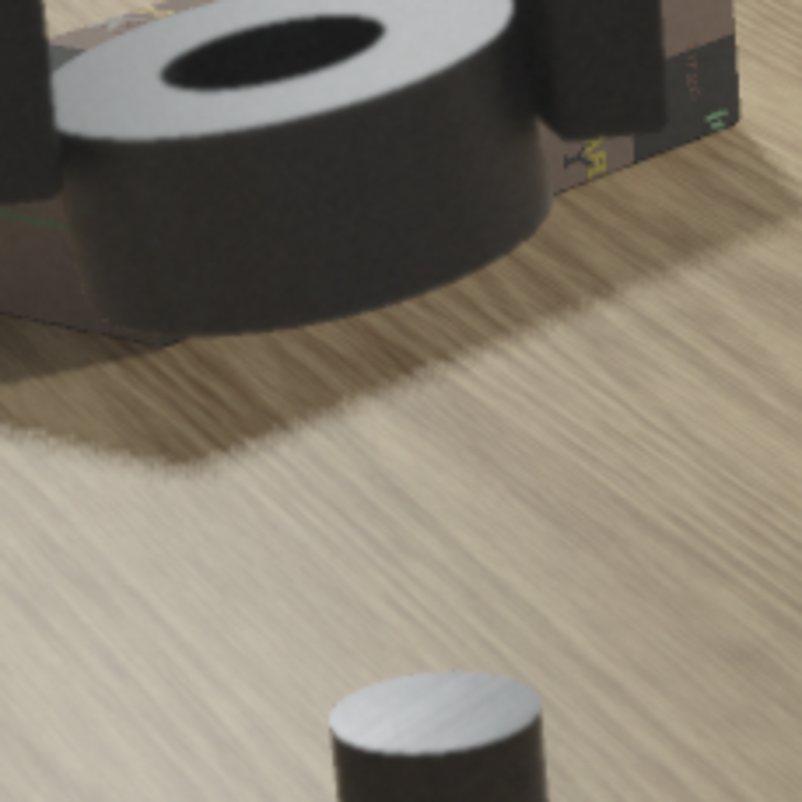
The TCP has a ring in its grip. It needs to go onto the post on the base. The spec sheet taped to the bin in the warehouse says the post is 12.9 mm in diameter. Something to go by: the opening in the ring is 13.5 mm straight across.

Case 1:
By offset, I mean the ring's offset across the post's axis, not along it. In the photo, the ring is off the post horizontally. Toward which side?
The left side

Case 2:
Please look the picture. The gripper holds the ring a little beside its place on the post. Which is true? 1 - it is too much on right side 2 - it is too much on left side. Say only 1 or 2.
2

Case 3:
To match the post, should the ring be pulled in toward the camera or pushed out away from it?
Pulled in

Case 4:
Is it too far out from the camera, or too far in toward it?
Too far out from the camera, 3 mm.

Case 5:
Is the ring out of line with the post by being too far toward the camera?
No

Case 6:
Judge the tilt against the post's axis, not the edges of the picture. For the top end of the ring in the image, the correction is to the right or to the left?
right

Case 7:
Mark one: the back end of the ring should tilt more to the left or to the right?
right

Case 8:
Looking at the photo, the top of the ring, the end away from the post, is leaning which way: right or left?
left
